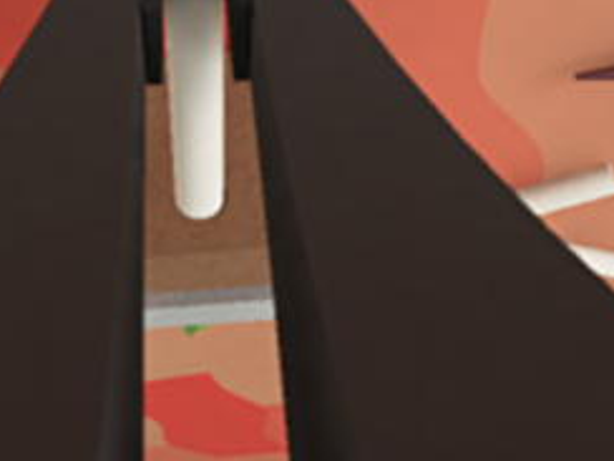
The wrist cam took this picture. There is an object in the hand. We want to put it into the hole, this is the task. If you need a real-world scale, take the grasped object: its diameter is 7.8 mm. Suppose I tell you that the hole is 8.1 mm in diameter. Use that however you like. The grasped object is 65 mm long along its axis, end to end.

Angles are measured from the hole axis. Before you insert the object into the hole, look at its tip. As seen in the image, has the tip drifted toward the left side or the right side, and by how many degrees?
The left side, 7 degrees

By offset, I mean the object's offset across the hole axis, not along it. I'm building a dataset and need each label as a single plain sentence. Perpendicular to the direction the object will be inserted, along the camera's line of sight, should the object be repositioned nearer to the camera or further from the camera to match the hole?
It should be repositioned further from the camera.

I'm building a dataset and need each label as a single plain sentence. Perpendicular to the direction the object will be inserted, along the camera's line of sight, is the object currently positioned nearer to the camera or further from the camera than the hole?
It is positioned nearer to the camera.

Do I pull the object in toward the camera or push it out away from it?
Push it out away from the camera, 5 mm.

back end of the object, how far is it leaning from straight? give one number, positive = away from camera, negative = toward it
+9°

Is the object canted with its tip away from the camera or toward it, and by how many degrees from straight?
Tip toward the camera, 9°
